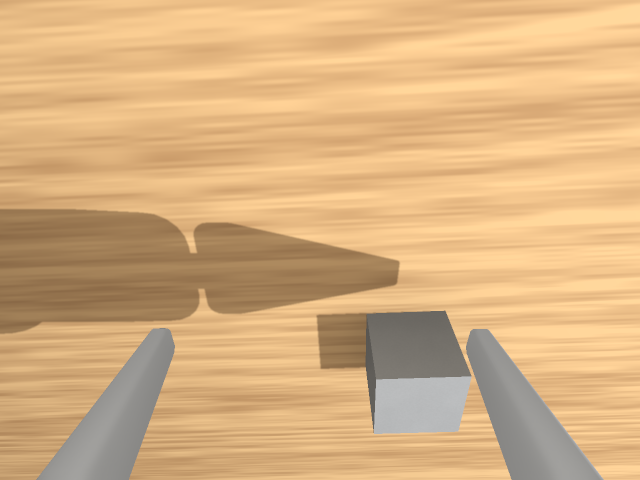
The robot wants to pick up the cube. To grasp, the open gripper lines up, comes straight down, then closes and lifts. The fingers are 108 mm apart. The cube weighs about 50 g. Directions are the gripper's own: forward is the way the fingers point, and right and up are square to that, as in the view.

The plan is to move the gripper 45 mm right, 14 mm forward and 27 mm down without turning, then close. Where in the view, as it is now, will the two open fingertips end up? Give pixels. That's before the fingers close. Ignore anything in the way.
(298, 358) and (547, 358)

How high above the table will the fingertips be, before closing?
26 mm

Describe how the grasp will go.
It's held firmly, and lifts cleanly.

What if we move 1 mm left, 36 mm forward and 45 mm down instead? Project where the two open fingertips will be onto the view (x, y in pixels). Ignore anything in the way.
(213, 348) and (425, 349)

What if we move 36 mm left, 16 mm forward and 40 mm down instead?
(123, 374) and (360, 374)
